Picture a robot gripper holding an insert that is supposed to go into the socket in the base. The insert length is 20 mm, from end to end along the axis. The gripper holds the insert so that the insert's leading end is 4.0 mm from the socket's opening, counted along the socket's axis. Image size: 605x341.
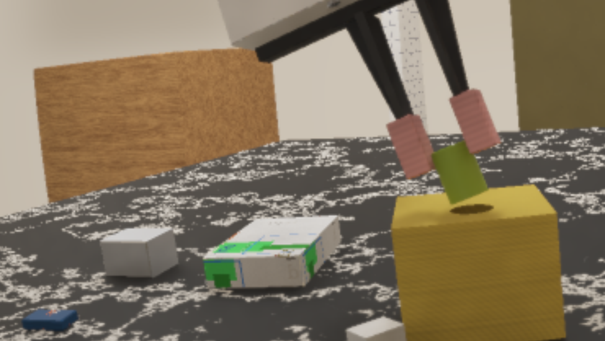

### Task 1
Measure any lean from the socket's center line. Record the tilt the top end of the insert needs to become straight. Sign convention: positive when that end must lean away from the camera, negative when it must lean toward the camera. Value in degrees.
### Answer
-9°
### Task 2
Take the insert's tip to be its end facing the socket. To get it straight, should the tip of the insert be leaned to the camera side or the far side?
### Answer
Lean it 9° to the far side.
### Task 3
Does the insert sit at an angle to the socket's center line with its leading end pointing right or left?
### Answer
right
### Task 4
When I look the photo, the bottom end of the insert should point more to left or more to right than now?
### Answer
left
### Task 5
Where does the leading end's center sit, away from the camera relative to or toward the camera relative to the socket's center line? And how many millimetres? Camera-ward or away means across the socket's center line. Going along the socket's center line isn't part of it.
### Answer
Hard to tell from this view: probably between 7.0 mm toward and 5.0 mm away. A closer look or another angle would help.
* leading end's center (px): (469, 197)
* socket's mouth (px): (471, 209)
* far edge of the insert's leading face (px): (470, 196)
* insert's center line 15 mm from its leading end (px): (454, 159)
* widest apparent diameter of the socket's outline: 44 px
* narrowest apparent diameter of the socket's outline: 9 px
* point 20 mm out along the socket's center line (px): (467, 155)
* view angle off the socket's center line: 78°
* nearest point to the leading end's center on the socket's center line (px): (470, 198)
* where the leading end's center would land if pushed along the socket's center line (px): (470, 208)
